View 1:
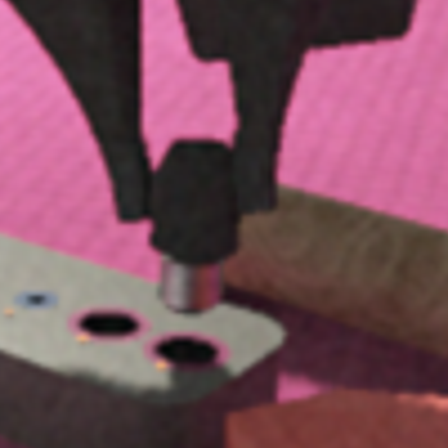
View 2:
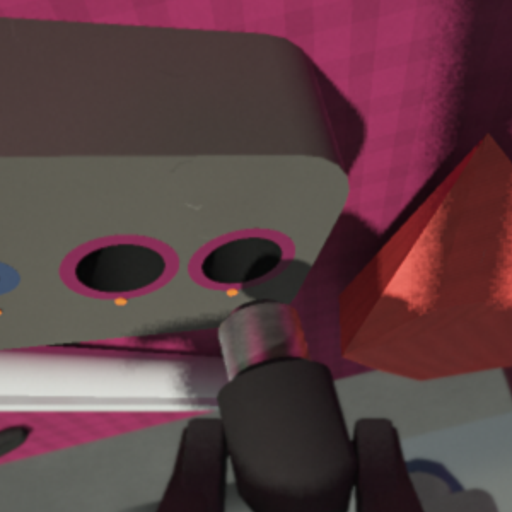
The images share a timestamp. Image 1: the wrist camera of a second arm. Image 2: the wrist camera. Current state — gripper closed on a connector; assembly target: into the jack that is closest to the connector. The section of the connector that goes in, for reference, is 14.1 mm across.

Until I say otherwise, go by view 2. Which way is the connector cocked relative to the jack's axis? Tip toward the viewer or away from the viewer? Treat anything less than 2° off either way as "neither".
away

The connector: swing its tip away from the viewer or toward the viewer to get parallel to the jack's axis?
toward
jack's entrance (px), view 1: [186, 350]
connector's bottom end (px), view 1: [189, 306]
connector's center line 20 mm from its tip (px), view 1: [195, 220]
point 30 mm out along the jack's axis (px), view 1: [192, 225]
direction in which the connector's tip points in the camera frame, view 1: [-0.03, 0.95, 0.30]
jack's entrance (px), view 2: [242, 261]
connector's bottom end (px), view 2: [256, 314]
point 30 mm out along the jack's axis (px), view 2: [281, 419]
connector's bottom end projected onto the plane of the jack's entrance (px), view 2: [242, 261]
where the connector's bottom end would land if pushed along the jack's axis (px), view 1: [186, 350]
